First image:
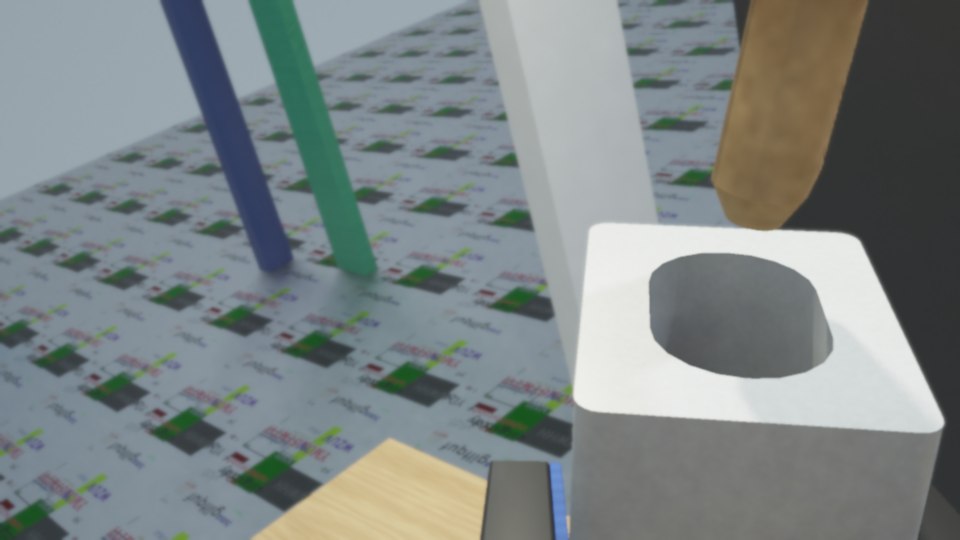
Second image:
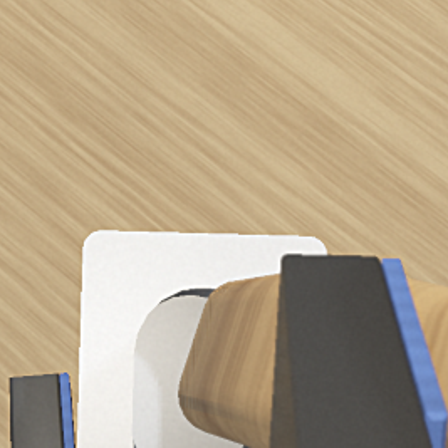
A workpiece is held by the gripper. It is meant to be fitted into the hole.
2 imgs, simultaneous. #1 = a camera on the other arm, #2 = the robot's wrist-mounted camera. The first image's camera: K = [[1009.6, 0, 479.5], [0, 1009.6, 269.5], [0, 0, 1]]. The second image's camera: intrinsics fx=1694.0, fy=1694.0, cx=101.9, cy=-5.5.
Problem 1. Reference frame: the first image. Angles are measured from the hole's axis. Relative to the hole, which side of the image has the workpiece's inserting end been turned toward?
Left
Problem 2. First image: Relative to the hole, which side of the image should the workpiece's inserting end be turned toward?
Right
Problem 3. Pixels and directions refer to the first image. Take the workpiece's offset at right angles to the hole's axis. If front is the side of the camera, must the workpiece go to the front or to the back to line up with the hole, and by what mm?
To the front, 4.8 mm.
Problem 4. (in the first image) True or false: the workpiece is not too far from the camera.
False
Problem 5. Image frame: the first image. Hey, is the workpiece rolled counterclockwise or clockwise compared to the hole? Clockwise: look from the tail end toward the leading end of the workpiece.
Clockwise
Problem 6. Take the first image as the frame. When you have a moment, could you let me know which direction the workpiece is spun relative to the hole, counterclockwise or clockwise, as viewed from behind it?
Clockwise
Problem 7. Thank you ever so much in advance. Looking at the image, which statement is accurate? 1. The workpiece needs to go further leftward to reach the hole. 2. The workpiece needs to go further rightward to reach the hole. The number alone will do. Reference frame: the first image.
1
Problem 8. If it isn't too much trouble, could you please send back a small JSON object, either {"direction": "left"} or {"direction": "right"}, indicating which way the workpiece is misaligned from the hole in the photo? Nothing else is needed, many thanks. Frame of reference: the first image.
{"direction": "right"}
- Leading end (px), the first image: (758,210)
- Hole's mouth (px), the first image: (735,308)
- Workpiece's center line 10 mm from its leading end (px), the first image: (783,109)
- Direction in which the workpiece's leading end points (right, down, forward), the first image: [-0.10, 0.88, 0.46]
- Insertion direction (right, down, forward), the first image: [0.01, 0.90, 0.45]
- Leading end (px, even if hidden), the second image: (222,355)
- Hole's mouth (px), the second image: (202,395)
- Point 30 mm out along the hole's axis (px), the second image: (218,404)
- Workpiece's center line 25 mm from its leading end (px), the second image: (267,359)
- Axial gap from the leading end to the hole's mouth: 8.2 mm
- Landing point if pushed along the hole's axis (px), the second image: (217,355)
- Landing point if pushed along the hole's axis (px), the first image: (749,287)
